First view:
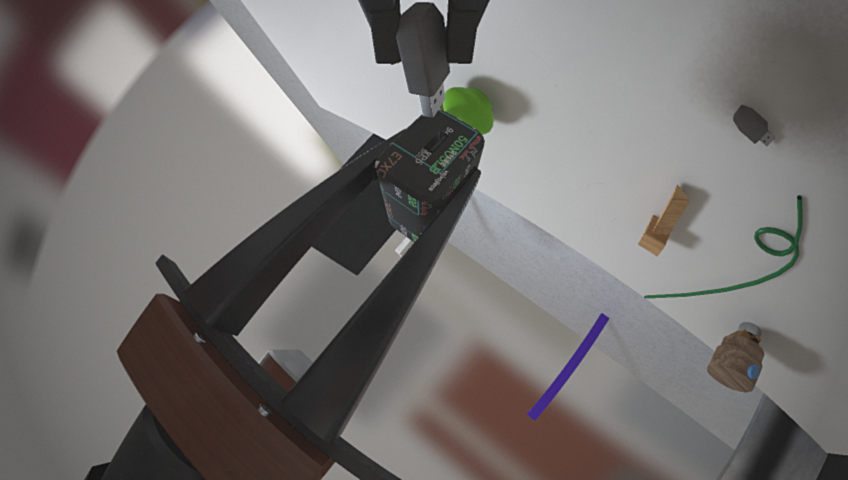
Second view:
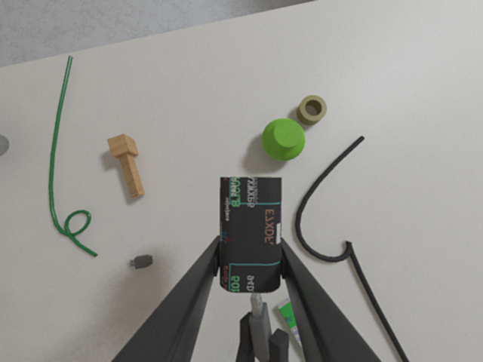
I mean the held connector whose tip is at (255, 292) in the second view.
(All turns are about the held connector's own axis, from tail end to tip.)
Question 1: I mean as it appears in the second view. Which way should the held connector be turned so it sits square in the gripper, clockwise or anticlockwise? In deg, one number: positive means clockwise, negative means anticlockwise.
+24.9
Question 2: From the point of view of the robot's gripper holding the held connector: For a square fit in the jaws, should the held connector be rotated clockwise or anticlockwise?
Anticlockwise
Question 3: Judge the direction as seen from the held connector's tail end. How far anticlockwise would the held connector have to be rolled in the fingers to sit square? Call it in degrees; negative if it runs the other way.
+24.9
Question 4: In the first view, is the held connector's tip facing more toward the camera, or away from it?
Away
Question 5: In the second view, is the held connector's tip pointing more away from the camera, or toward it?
Toward
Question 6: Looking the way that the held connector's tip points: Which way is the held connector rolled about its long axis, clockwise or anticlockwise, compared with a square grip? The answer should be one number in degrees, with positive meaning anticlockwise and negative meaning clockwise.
-24.9
